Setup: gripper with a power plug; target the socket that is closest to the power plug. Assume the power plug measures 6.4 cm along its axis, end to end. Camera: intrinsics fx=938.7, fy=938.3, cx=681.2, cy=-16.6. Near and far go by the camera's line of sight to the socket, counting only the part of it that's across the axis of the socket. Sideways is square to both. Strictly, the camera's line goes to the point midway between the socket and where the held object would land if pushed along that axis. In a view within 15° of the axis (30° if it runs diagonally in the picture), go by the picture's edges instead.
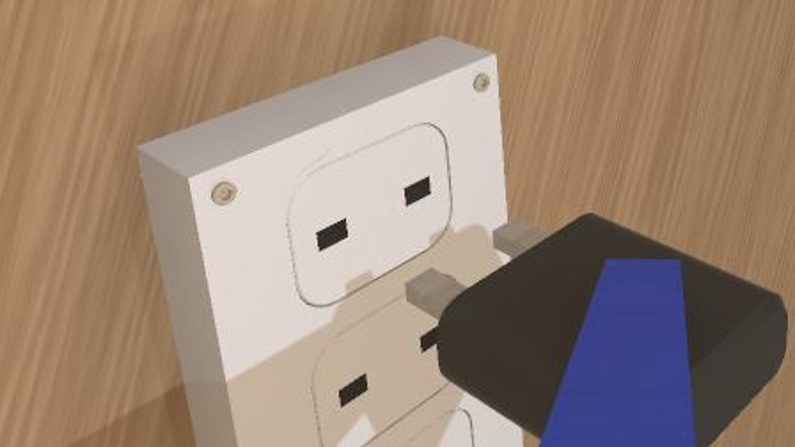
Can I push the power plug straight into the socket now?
Yes. It's lined up and straight, so slide it straight in.
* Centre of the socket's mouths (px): (376, 212)
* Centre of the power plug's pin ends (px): (461, 256)
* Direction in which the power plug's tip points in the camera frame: [-0.80, -0.19, 0.57]
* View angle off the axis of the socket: 43°
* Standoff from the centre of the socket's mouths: 28.0 mm
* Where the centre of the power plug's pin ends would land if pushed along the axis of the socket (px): (376, 211)
